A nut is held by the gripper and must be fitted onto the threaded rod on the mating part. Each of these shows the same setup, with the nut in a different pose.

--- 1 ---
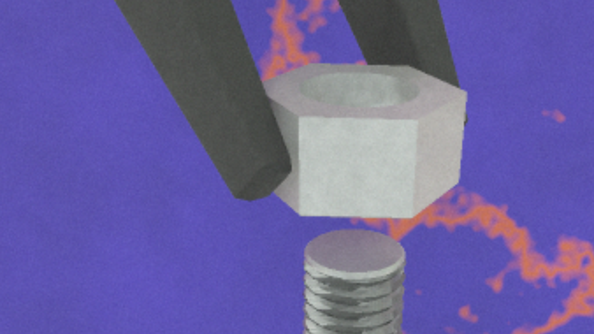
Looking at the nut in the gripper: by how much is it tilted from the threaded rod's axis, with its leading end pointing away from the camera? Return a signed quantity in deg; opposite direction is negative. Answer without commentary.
0
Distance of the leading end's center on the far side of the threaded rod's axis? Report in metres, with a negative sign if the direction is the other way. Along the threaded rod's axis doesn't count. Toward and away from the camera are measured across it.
0.0000
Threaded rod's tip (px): (354, 249)
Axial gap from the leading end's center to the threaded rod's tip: 0.0140 m

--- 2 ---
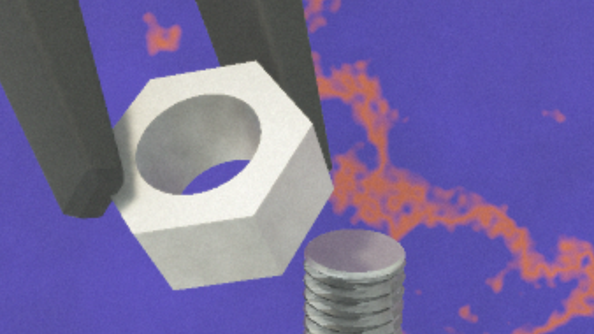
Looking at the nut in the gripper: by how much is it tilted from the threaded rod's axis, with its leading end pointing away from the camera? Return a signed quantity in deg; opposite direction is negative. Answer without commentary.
+29
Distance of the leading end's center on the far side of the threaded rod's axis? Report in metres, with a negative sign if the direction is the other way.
-0.0057
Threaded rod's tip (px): (354, 249)
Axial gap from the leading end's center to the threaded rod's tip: 0.0116 m

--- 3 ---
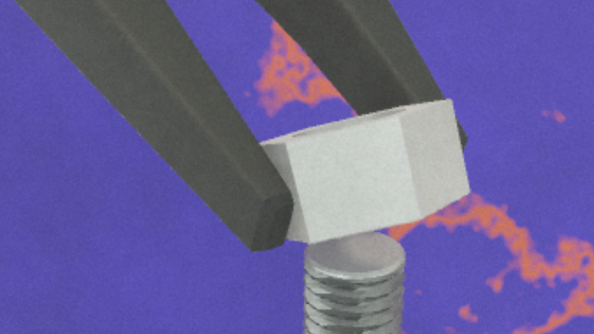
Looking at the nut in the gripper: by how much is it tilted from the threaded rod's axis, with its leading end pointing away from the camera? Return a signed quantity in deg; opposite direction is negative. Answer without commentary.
-15
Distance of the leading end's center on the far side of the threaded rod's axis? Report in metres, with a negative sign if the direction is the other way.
-0.0029
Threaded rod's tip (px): (354, 249)
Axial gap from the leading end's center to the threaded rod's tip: 0.0086 m

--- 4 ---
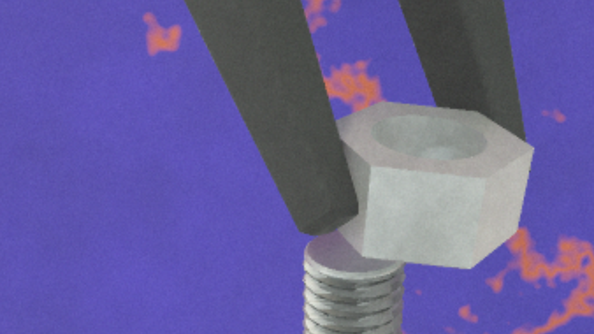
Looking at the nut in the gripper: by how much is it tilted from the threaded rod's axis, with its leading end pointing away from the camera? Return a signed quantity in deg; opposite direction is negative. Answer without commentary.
+2
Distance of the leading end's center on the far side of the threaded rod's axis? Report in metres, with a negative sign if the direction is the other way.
+0.0008
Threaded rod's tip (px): (354, 249)
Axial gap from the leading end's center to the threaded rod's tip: 0.0060 m

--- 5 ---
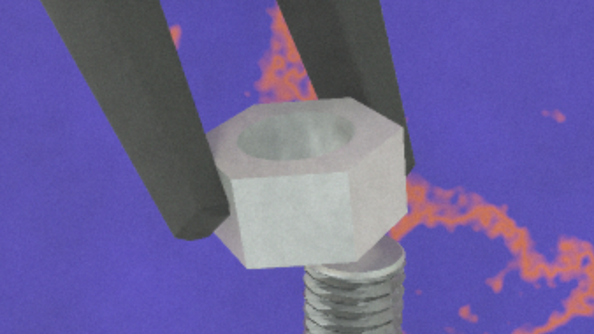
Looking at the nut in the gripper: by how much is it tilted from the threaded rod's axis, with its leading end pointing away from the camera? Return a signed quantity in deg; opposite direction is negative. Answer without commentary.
+4
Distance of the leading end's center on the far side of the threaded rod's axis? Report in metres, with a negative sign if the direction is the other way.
-0.0011
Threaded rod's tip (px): (354, 249)
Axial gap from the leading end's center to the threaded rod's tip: 0.0064 m

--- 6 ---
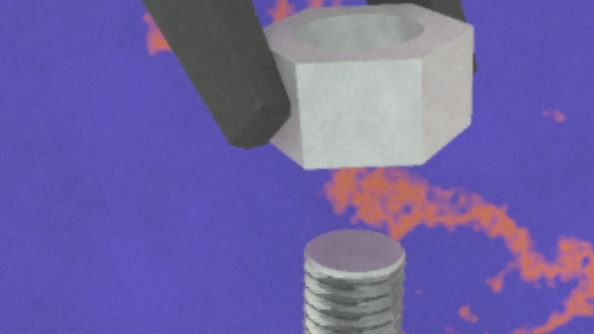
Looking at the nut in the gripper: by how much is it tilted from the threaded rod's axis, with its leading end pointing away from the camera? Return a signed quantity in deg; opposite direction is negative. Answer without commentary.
+3
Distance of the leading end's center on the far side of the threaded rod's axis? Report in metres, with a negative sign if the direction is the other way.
-0.0025
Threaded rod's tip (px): (354, 249)
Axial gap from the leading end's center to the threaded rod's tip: 0.0246 m

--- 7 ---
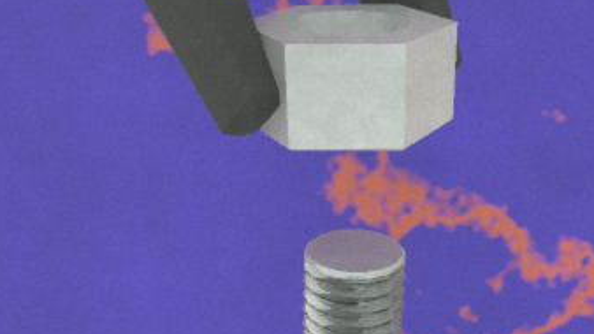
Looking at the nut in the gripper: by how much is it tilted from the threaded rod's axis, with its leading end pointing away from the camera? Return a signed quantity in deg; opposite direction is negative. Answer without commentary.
-1
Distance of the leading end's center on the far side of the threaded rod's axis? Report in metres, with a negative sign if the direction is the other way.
+0.0023
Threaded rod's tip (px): (354, 249)
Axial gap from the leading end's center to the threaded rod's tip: 0.0246 m

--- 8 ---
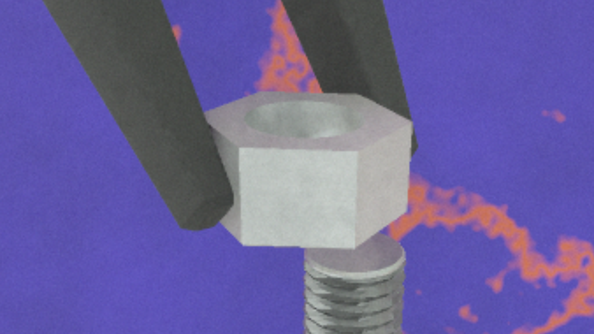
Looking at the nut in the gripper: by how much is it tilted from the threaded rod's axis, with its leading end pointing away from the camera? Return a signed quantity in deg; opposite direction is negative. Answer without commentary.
-1
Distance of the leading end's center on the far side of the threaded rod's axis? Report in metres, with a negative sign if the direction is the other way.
-0.0023
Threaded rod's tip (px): (354, 249)
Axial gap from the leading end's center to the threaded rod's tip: 0.0092 m
